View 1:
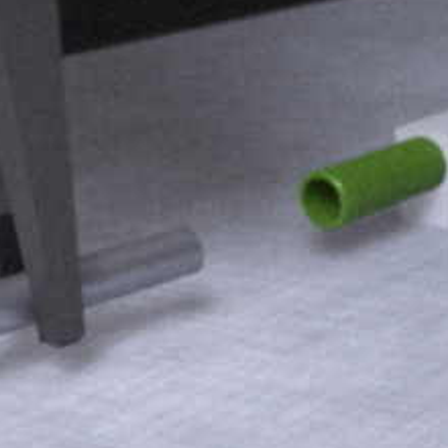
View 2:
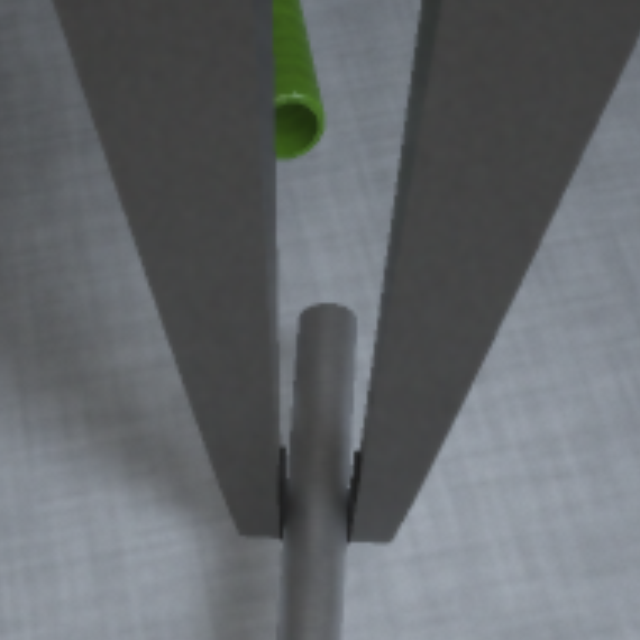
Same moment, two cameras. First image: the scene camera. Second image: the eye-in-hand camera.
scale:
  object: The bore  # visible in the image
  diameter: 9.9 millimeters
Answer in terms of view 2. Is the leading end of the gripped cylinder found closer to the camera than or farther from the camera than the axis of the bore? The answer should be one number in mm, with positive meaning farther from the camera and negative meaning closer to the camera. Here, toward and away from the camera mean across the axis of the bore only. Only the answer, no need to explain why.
-0.1

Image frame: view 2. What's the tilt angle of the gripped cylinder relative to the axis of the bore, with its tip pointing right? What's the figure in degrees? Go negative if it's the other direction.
12

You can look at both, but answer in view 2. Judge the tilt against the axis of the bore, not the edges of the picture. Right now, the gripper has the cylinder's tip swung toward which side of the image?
Right
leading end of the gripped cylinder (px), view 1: [189, 249]
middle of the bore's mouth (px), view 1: [321, 201]
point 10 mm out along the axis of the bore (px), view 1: [289, 213]
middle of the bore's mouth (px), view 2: [288, 130]
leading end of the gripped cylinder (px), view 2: [327, 322]
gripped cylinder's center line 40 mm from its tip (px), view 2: [313, 569]
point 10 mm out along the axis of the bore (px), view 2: [297, 177]
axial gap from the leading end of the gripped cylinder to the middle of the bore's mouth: 38.2 mm
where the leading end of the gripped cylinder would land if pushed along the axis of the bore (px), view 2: [289, 129]
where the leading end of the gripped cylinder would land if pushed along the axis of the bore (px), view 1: [322, 200]

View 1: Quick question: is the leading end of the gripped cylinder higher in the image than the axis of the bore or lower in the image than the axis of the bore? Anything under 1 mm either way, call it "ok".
ok

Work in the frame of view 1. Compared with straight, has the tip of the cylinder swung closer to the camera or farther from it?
closer
